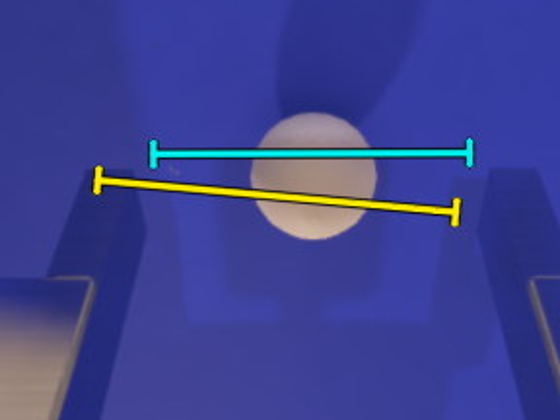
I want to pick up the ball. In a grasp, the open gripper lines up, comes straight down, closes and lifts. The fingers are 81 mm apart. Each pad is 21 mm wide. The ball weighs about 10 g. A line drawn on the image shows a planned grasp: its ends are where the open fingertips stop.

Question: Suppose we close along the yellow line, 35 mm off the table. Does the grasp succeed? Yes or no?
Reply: No
